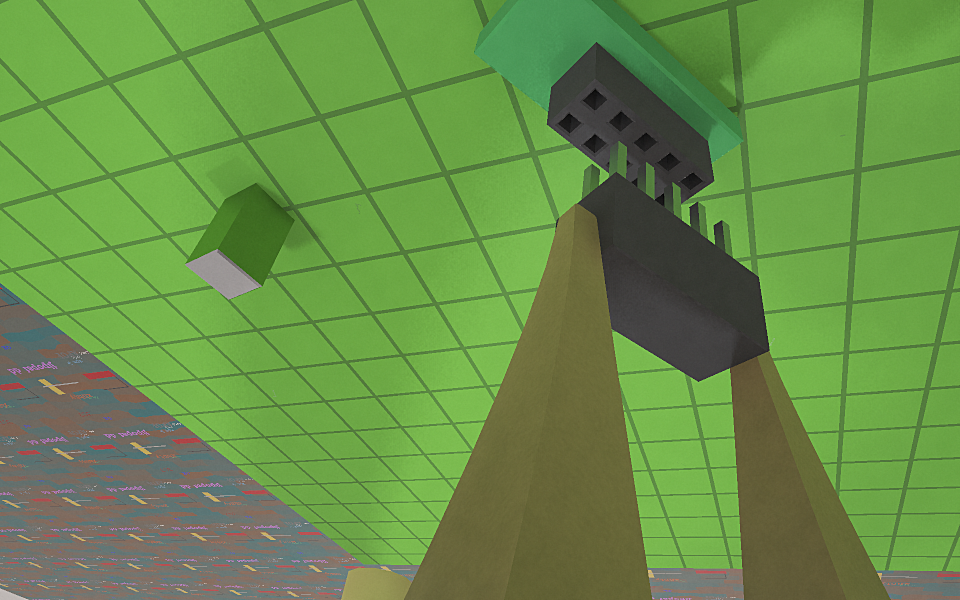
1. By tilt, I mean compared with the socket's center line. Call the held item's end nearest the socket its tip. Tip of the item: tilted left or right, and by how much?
Right by 2°
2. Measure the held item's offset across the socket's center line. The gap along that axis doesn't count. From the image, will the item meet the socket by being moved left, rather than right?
Yes
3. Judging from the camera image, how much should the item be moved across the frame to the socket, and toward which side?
5 mm toward the left
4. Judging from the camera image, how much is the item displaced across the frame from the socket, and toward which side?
5 mm toward the right
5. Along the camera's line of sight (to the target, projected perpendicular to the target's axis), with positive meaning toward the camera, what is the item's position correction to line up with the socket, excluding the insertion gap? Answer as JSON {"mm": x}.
{"mm": 4}
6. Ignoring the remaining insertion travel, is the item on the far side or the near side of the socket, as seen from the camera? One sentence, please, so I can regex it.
It is on the far side.
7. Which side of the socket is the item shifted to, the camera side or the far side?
The far side, 4 mm.
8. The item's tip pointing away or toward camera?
toward
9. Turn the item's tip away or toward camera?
away
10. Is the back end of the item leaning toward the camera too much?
No
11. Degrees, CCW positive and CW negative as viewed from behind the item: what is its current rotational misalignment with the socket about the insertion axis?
2°
